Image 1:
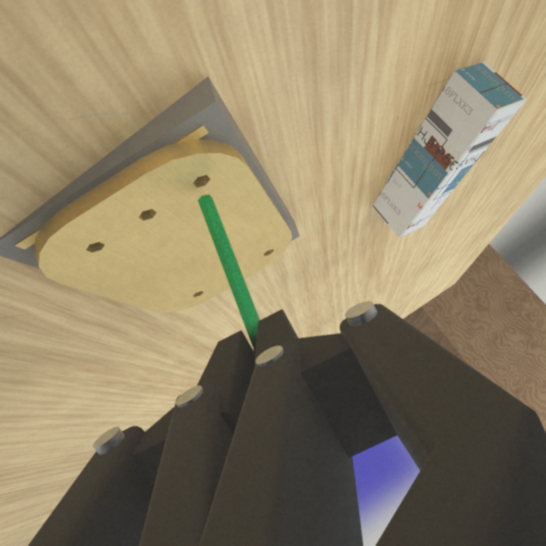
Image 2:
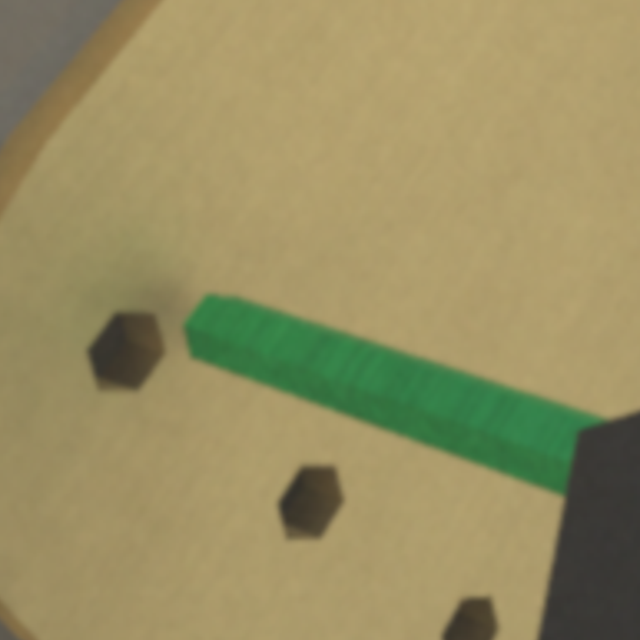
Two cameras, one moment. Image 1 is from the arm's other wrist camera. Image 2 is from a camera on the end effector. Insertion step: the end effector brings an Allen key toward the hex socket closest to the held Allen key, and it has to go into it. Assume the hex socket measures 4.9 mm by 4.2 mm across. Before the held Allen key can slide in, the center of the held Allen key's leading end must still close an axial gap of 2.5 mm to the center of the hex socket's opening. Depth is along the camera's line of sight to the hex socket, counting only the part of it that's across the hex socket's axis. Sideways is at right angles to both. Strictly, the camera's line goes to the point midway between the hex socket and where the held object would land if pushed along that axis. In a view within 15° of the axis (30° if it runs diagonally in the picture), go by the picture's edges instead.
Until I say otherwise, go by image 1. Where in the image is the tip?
[204, 198]

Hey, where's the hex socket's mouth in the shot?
[201, 181]

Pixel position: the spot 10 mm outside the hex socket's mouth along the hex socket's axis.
[217, 212]

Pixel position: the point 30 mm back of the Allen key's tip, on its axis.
[245, 303]

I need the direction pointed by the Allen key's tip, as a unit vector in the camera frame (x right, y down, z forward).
[-0.36, -0.87, 0.32]

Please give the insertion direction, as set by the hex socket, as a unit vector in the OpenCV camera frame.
[-0.44, -0.83, 0.33]

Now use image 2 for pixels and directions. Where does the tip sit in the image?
[210, 325]

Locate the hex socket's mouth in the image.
[126, 351]

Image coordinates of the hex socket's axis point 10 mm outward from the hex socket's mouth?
[225, 383]

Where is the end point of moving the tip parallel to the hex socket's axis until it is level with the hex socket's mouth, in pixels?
[185, 318]

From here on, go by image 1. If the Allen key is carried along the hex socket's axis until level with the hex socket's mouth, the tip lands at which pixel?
[200, 190]

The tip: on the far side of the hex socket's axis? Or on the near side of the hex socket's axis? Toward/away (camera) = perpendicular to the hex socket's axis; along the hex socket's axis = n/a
far side

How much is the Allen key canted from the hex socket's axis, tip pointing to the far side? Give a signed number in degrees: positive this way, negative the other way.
-1

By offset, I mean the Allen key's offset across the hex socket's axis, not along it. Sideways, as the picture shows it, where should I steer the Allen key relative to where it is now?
Further right

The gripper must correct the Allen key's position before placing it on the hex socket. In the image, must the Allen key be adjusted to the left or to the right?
To the right

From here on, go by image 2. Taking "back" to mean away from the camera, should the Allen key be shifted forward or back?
forward
